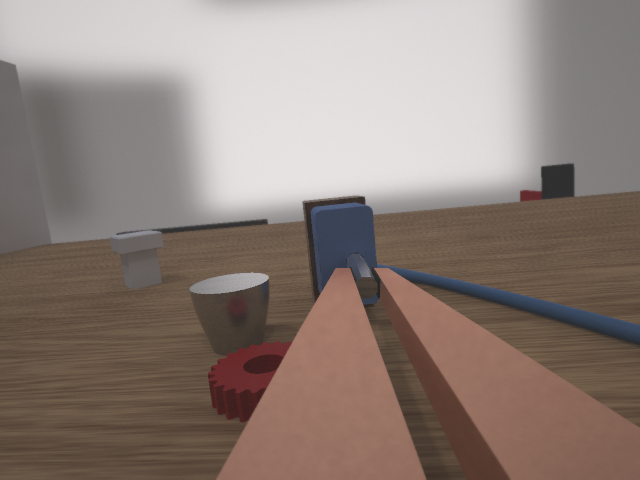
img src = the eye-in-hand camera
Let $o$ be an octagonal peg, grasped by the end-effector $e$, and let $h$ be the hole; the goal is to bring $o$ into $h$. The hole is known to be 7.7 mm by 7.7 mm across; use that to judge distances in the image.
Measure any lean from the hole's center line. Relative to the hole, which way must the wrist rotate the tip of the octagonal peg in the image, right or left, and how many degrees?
Left, 5 degrees
